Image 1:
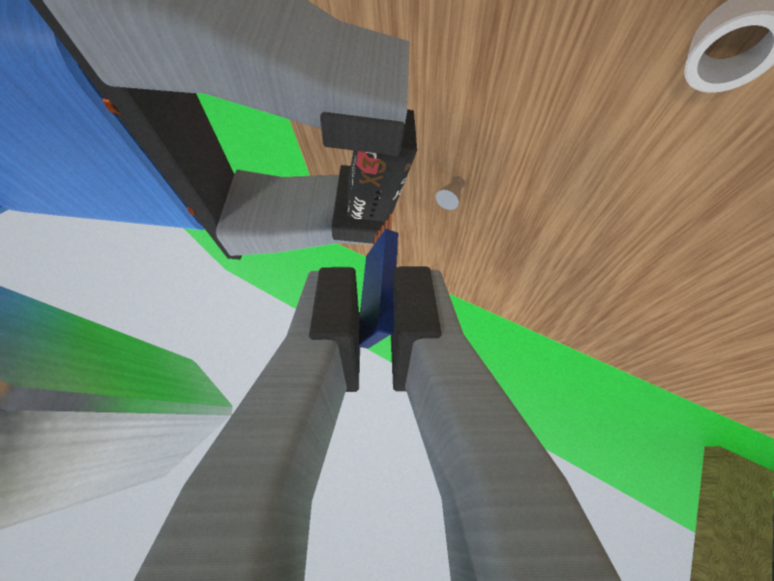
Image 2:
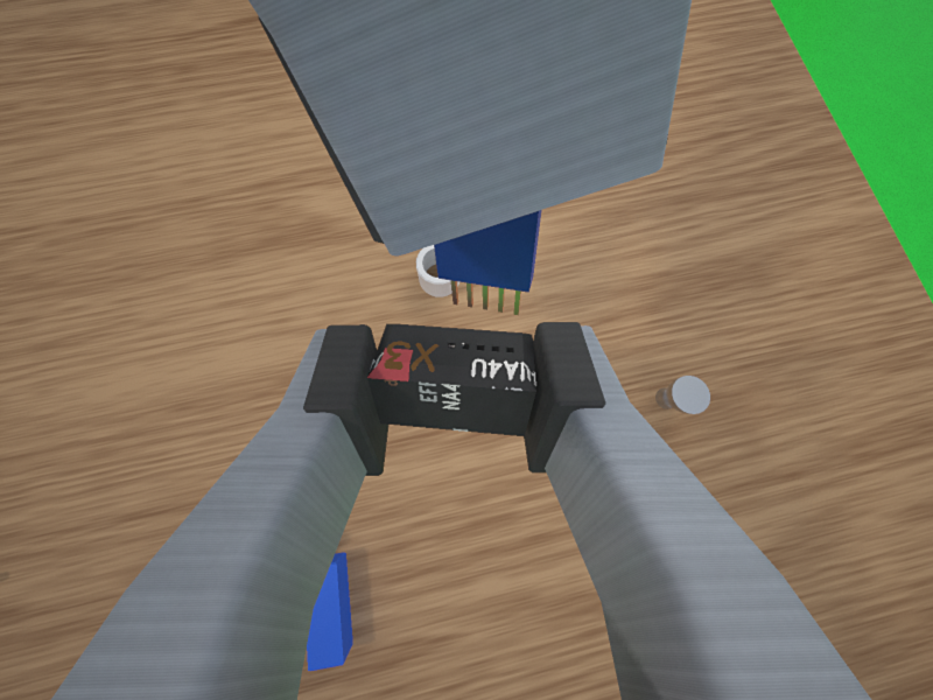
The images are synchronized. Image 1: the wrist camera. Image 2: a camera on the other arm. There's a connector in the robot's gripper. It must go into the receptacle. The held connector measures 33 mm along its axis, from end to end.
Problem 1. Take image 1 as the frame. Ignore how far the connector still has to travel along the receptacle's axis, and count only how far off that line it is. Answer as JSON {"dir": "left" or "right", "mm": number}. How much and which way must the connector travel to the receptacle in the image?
{"dir": "left", "mm": 2}
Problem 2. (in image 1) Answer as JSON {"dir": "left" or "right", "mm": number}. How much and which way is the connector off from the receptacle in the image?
{"dir": "right", "mm": 2}
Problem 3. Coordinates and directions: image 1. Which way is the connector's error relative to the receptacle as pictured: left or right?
Right
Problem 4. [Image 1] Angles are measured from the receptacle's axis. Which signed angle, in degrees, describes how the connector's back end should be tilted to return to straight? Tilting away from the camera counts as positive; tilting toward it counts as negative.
+5°
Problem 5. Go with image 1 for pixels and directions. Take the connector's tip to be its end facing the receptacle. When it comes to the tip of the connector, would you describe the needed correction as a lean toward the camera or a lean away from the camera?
Toward
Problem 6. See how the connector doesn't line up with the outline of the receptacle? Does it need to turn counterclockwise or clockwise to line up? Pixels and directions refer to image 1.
counterclockwise
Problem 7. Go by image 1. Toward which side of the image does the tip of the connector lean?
Right
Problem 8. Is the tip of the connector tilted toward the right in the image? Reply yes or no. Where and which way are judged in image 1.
yes
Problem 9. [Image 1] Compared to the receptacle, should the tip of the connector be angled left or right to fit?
Left.
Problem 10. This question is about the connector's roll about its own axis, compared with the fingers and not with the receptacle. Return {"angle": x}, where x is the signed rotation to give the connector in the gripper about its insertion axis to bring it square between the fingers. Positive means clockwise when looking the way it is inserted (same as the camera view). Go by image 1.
{"angle": -23}
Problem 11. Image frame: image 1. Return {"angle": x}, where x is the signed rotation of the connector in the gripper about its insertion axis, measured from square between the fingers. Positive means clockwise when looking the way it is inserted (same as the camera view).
{"angle": 23}
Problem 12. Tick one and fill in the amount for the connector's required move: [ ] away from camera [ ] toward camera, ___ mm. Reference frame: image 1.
Toward camera, 1 mm
